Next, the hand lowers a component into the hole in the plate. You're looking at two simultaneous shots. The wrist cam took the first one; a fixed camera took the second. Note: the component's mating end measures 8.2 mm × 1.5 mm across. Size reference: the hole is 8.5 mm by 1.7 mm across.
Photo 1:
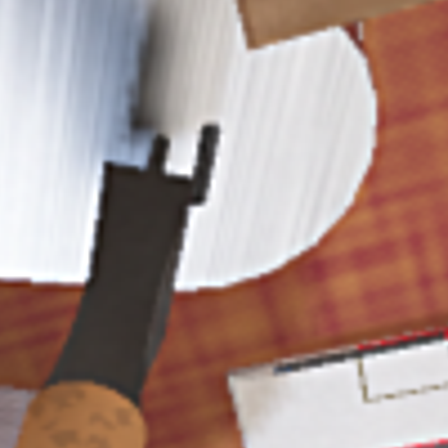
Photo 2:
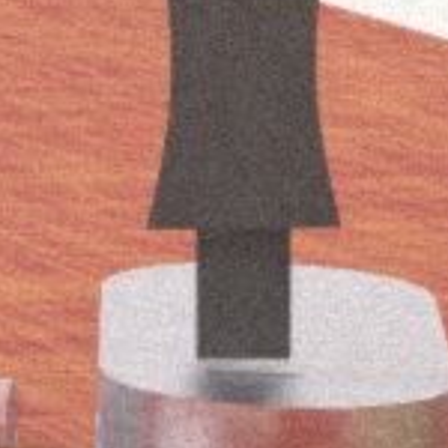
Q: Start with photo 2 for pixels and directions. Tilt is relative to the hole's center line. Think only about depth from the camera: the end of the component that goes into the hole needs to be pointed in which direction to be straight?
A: Away from the camera
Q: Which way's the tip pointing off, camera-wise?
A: Toward the camera.
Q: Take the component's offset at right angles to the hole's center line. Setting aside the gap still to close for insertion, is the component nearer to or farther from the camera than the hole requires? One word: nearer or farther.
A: farther
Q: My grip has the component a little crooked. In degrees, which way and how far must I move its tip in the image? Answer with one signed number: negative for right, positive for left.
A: 2.6°
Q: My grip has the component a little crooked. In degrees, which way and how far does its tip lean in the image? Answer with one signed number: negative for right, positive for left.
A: -2.6°
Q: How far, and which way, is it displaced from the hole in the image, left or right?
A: 1 mm left
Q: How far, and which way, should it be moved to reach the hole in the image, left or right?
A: 1 mm right
